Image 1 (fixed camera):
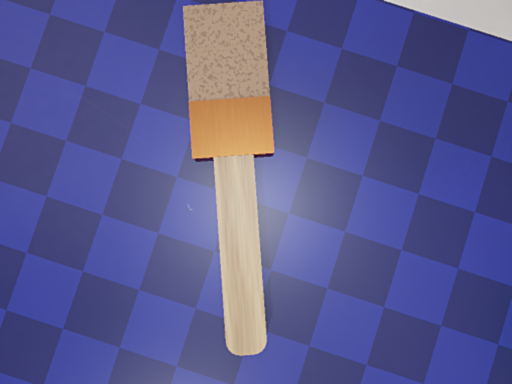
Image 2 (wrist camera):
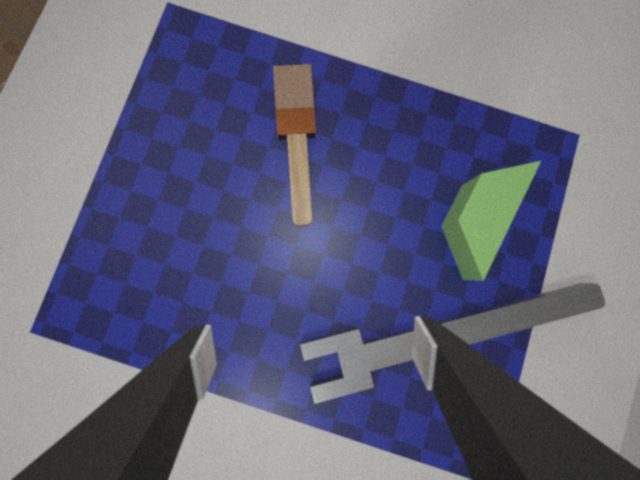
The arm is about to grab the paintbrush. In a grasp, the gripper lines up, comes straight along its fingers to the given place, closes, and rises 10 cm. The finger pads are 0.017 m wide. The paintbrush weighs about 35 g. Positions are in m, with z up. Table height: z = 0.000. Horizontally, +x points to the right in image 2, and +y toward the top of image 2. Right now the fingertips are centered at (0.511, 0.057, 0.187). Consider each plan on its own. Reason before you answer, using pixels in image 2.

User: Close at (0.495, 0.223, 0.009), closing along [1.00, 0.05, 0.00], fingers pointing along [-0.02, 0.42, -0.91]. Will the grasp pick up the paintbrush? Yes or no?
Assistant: Open fingertips: (259, 128) and (334, 126)
Their height above the table: 0.009 m
Way in: clear.
The fingers overlap it by 0.007 m from their tips.
Width at the pads: 0.036 m
Once gripped, the pads press on it head-on.
Weight: about 35 g
Center of mass: (296, 134)
The pads can hold that.
Answer: Yes

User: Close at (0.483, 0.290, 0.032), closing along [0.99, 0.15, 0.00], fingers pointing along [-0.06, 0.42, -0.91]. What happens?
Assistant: Open fingertips: (244, 51) and (322, 42)
Their height above the table: 0.032 m
Way in: clear.
Between the pads: nothing. They close 0.040 m to the side of it.
Answer: The fingers miss it, and close on air.
